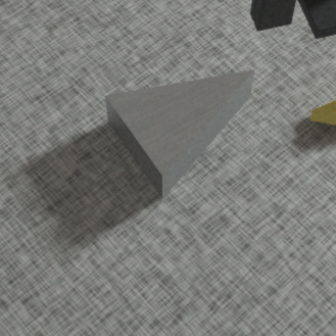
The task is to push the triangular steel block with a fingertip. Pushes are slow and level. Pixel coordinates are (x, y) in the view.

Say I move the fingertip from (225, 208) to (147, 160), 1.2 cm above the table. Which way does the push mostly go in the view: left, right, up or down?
left

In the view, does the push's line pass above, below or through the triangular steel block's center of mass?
Below it

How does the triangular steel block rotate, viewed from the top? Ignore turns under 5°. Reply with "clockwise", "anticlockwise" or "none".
clockwise
